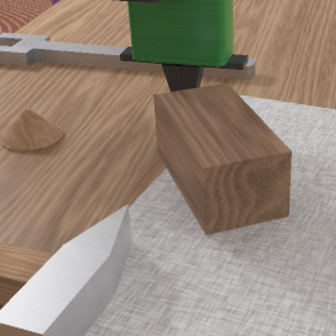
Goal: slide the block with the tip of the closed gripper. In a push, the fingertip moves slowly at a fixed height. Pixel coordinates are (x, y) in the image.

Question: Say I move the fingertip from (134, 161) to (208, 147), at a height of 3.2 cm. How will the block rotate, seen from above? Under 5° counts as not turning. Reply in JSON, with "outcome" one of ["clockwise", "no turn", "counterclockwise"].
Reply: {"outcome": "no turn"}
